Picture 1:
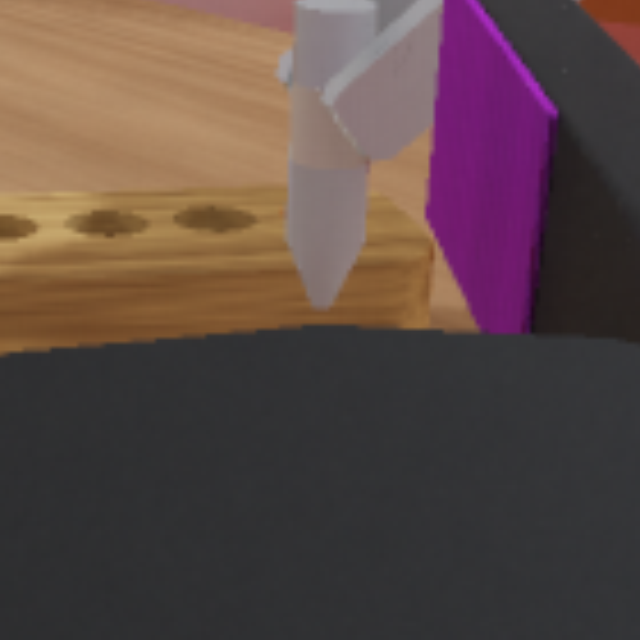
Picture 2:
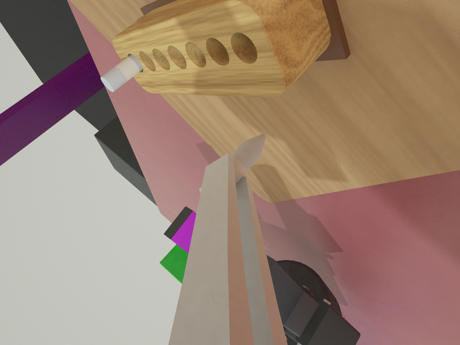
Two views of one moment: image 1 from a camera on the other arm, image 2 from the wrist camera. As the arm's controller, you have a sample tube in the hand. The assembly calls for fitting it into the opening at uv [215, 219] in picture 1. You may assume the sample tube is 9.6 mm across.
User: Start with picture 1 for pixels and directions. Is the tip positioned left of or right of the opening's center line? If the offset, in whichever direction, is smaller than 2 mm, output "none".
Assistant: right
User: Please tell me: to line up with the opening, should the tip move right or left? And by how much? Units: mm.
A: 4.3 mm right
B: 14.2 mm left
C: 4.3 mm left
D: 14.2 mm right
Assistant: B
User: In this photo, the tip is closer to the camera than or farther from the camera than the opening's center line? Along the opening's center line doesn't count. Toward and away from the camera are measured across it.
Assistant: closer
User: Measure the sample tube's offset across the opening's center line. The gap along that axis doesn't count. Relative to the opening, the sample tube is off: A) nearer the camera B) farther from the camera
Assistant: A
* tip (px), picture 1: [321, 305]
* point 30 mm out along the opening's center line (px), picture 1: [221, 8]
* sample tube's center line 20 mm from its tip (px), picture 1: [330, 145]
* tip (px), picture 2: [263, 136]
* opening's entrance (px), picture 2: [217, 52]
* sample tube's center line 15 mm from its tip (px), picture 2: [242, 159]
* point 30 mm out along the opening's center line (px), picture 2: [161, 99]
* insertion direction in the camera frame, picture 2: [0.64, -0.68, 0.35]
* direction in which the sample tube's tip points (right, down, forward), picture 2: [0.63, -0.69, 0.35]
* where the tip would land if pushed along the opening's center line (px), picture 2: [265, 134]
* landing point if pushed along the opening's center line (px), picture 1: [320, 316]
